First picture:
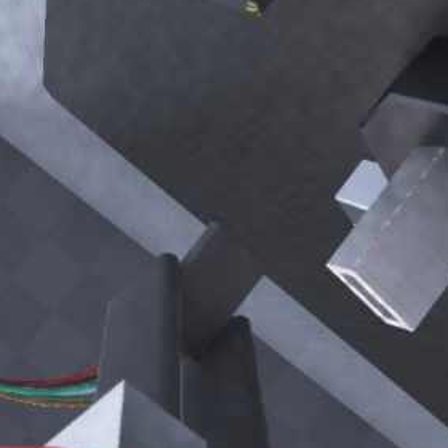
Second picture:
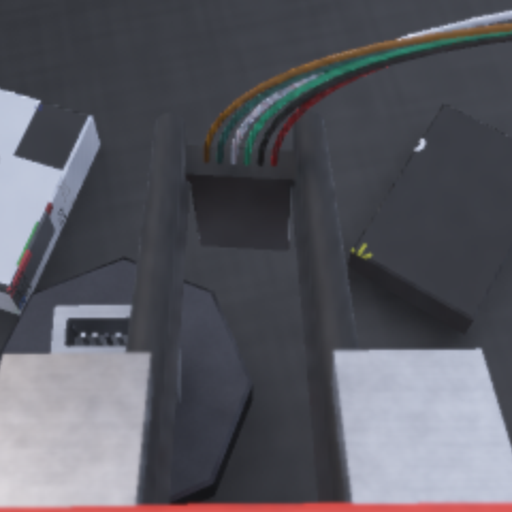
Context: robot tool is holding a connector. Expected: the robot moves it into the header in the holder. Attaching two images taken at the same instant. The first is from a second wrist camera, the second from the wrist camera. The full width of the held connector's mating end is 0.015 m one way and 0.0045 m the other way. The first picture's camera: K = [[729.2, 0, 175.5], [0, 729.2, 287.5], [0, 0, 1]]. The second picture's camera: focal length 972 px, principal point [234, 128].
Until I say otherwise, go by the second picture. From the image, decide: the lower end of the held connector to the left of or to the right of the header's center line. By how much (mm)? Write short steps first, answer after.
Tip at [245, 237], header at [111, 332]
Gap along the axis ≈ 6.4 mm
Pushed straight in, it lands at [245, 251]
Its miss has a component of 145.2 px to the right
Scale that way ≈ 5.88 px/mm
Offset = 145.2 / 5.88 = 24.7 mm
Answer: 24.7 mm right
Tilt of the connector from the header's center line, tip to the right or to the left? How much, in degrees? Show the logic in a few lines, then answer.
Tip at [245, 237]
20 mm back along its center line: [241, 177]
If it were straight, that would be at [245, 185]
The difference has a component of 2.0 px to the left
At about 6.61 px/mm, that's 2.0 / 6.61 = 0.3 mm
Its rear end leans asin(0.3 / 20) = 1° that way, so its tip points to the right
Answer: 1° right
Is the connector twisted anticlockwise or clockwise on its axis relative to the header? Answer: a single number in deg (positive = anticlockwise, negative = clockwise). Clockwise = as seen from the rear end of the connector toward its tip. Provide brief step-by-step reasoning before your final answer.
Across its tip, its midline runs from [200, 234] to [289, 239]
Matched to the header, that would run from [200, 238] to [289, 236]
So it's rolled about 5° clockwise
Answer: -5
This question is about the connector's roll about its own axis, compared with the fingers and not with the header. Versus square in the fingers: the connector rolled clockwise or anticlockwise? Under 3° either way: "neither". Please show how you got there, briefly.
Across its tip, its midline runs from [200, 234] to [289, 239]
Square in the fingers, that would run from [200, 238] to [289, 236]
So it's rolled about 5° clockwise
Answer: Clockwise
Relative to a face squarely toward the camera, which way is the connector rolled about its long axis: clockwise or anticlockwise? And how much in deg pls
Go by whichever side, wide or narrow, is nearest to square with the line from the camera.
8° clockwise
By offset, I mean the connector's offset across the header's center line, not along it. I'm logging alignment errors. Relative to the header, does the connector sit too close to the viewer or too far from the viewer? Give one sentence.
It sits too far from the viewer.
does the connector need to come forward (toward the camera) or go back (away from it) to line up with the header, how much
forward, 9.8 mm
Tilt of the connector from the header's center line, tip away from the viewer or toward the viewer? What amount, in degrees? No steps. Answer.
4° toward
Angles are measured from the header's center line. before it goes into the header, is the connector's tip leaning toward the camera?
yes
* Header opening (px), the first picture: [369, 297]
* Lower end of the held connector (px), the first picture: [241, 244]
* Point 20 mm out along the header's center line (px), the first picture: [308, 379]
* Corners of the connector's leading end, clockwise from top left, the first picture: [211, 220], [221, 224], [270, 268], [260, 262]
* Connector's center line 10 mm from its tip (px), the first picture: [211, 283]
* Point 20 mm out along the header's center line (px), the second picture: [95, 291]
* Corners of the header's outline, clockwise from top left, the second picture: [66, 317], [158, 316], [157, 346], [64, 347]
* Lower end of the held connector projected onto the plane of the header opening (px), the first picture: [260, 219]
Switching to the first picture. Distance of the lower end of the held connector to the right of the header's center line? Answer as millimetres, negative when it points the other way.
-26.5
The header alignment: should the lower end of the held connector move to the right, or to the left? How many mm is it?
26.5 mm right
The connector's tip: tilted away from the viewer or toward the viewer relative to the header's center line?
Toward
